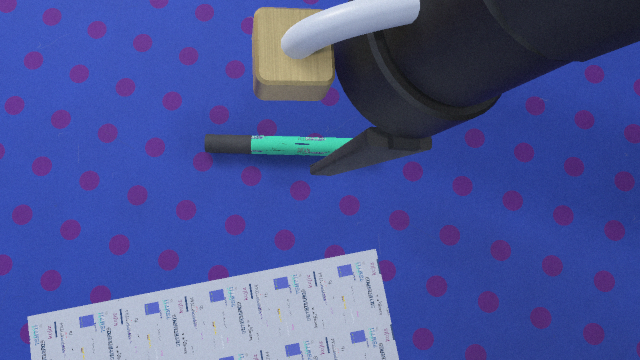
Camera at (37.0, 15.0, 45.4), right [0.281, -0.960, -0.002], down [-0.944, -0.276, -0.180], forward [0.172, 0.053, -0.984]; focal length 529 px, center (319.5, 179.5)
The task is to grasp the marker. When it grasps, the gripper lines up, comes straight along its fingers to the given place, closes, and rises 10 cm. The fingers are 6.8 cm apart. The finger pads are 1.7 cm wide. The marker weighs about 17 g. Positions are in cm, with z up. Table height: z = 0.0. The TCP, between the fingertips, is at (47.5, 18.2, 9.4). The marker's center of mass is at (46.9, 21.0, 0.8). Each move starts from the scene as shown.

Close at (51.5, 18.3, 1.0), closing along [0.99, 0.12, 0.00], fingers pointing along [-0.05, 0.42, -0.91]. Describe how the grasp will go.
A finger hits the marker on the way in.

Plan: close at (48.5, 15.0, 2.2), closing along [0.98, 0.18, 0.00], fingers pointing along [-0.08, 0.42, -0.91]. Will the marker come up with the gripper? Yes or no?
No

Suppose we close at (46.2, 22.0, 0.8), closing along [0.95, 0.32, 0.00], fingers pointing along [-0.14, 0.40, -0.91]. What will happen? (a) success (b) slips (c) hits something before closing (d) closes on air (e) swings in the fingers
a

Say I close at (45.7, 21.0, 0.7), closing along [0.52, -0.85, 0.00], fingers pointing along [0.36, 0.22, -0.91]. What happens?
A finger hits the marker on the way in.

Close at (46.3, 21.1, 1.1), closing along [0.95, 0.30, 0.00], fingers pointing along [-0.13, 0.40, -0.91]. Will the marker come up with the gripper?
Yes.

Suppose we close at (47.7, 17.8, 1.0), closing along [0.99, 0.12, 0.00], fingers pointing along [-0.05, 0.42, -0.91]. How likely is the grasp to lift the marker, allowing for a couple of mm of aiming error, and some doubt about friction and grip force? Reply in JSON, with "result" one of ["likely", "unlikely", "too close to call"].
{"result": "likely"}

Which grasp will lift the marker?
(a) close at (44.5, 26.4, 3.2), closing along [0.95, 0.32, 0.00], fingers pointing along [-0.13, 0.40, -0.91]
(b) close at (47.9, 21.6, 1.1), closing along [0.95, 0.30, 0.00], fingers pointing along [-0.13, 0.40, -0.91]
(b)

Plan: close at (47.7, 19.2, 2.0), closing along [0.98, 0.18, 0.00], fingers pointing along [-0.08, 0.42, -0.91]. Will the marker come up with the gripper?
No
